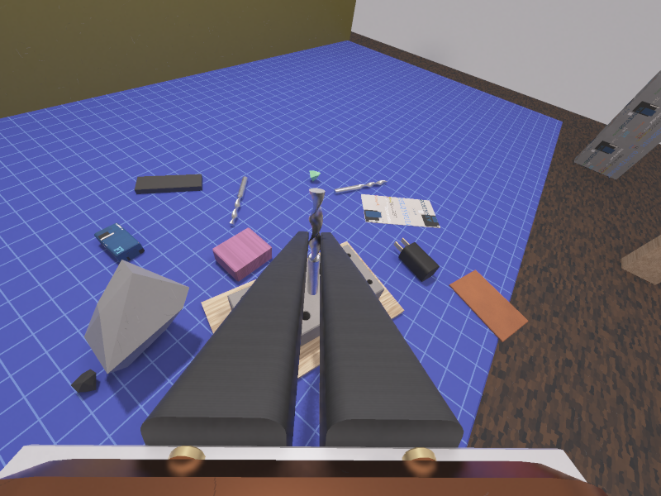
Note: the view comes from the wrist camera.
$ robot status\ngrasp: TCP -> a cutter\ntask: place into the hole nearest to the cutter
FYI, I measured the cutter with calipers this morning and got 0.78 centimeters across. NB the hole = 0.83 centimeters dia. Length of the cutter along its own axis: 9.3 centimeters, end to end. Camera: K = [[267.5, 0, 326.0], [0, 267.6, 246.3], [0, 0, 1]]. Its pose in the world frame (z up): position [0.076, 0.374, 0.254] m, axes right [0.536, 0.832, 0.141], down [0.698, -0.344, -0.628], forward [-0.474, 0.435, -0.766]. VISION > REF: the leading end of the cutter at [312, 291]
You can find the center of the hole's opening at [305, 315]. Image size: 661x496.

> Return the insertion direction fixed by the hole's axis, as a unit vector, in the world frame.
[0.00, 0.00, -1.00]

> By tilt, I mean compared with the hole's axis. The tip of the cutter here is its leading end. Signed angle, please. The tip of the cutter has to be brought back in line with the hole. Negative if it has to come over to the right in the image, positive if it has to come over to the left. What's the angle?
4.5°

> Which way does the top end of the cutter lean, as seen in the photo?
Left

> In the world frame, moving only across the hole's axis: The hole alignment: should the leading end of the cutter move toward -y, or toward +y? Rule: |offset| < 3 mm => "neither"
neither

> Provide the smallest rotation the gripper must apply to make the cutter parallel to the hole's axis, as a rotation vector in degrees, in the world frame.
[-4, 3, 0]

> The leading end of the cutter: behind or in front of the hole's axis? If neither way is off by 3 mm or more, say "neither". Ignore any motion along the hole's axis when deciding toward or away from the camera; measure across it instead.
neither

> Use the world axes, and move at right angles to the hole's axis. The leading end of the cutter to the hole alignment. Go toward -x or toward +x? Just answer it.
-x

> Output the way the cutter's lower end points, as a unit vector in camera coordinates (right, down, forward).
[-0.06, 0.64, 0.77]

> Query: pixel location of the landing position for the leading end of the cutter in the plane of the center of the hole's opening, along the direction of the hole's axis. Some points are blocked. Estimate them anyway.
[307, 316]

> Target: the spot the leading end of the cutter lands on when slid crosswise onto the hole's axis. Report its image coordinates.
[310, 289]
